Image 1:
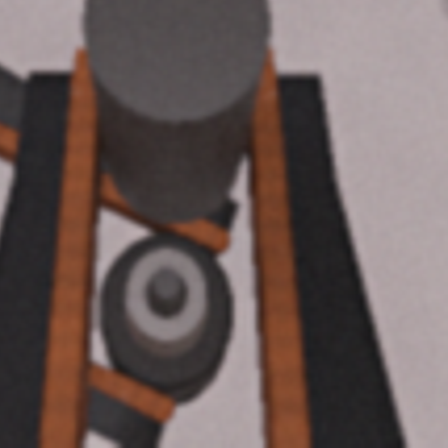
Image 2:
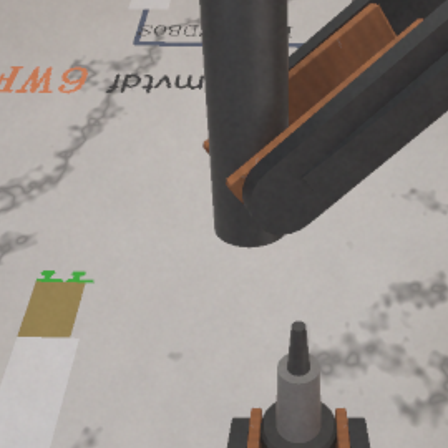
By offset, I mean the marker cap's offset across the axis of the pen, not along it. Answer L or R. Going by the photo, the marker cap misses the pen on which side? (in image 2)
L

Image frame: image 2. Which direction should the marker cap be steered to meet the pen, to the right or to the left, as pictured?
It should be steered to the right.

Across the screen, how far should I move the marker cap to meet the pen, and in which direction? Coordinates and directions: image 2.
7.0 mm to the right

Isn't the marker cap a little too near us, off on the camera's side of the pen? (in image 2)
Yes
